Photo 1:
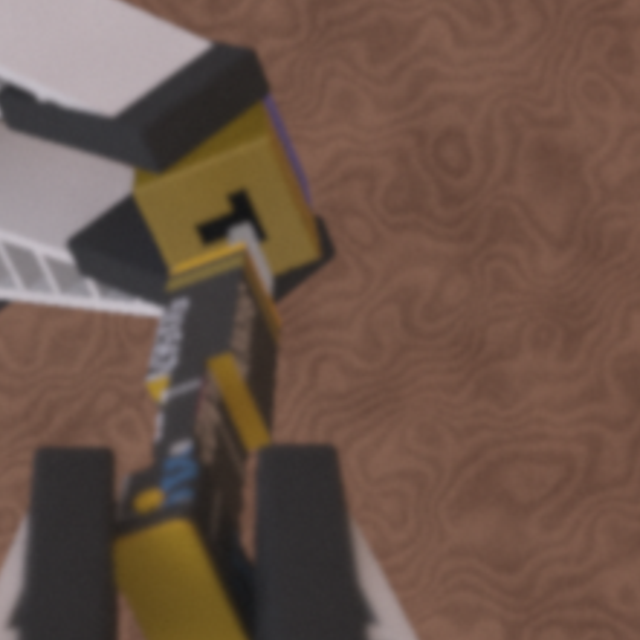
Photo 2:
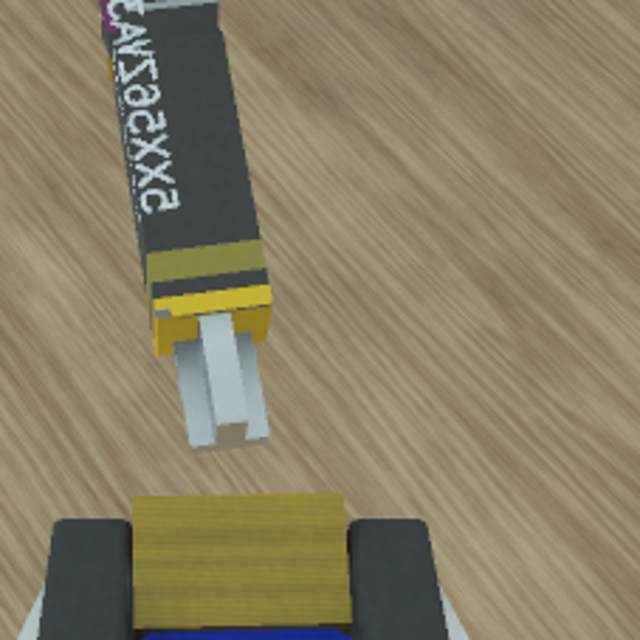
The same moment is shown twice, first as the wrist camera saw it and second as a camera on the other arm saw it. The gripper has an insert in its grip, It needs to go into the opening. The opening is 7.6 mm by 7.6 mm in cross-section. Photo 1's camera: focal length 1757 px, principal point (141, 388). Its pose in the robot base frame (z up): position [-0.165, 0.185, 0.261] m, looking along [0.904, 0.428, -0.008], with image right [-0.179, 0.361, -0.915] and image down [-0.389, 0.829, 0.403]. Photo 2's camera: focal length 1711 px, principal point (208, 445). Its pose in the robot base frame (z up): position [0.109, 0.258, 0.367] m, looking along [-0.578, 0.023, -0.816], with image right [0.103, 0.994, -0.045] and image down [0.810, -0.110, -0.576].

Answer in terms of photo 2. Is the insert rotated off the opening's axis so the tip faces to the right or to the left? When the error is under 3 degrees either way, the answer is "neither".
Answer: right

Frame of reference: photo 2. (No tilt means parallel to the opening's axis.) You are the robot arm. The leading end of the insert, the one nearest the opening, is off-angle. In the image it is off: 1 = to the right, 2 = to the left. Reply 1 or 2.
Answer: 1

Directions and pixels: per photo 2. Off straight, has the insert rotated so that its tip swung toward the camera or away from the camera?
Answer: Away from the camera

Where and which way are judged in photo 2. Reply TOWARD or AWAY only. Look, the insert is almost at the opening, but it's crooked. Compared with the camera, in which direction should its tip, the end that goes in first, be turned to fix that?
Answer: TOWARD

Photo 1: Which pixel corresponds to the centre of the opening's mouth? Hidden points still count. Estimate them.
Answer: (227, 225)

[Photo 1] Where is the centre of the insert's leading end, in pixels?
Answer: (231, 259)

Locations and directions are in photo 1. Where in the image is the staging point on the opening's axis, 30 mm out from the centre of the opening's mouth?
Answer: (239, 355)

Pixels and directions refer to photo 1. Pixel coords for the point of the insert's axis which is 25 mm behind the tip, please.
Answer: (217, 353)

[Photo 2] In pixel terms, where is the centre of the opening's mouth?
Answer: (233, 528)

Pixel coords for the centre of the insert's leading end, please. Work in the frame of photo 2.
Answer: (231, 436)

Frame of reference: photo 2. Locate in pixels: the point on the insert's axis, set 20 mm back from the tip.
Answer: (196, 234)

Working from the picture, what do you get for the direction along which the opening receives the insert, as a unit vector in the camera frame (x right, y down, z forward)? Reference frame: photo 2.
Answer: [0.03, 0.92, -0.38]

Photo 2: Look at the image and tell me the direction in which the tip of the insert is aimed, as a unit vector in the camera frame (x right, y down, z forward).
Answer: [0.16, 0.93, -0.32]

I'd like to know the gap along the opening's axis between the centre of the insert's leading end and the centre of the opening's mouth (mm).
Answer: 9

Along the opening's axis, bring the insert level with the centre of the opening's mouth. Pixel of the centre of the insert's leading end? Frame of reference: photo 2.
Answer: (234, 528)

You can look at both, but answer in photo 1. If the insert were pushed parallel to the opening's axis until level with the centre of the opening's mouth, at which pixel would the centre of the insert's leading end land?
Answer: (228, 225)

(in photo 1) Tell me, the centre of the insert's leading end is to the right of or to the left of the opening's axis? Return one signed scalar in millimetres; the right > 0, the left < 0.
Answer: 0

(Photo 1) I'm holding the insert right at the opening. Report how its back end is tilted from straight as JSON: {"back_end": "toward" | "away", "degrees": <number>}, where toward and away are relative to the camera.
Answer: {"back_end": "toward", "degrees": 6}
